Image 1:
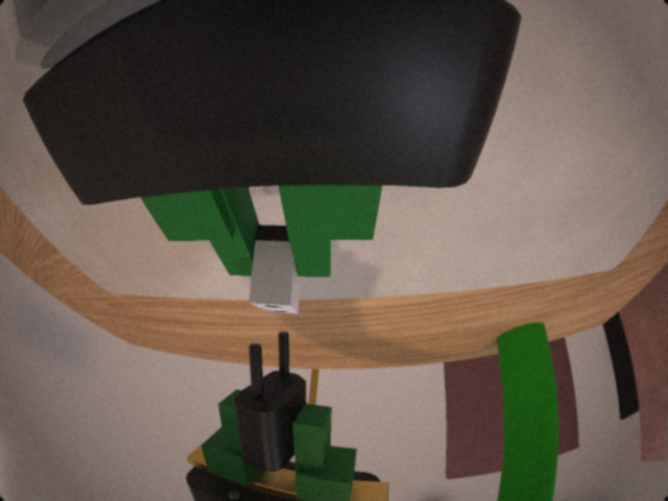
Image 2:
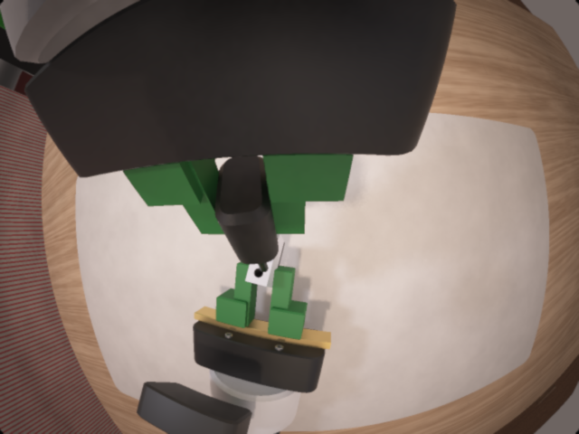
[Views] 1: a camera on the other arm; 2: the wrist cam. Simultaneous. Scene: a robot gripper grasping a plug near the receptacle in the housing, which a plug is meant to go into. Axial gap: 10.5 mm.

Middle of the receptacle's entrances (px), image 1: (277, 309)
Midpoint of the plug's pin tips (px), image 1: (270, 338)
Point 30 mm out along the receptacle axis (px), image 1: (274, 391)
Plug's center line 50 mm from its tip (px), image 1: (276, 445)
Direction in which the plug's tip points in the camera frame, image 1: [0.03, -1.00, 0.05]
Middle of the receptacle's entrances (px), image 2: (262, 257)
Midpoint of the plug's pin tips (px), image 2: (262, 252)
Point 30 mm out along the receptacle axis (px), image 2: (248, 245)
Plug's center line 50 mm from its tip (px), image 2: (242, 186)
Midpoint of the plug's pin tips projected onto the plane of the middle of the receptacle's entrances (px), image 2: (266, 255)
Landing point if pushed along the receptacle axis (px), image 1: (272, 309)
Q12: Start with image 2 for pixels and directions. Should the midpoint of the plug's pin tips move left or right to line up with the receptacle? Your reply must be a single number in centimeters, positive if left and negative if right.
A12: 0.23
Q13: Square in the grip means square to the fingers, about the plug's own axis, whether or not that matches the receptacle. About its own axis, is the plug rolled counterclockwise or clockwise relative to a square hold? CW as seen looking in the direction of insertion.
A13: Counterclockwise
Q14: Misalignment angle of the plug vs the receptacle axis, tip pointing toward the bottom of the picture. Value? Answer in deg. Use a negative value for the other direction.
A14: 15
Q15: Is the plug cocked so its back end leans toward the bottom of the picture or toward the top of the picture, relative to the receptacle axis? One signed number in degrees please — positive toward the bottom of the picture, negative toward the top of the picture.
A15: -15
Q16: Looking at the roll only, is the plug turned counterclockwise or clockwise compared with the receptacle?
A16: Counterclockwise
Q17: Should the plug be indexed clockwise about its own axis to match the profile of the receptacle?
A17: Yes
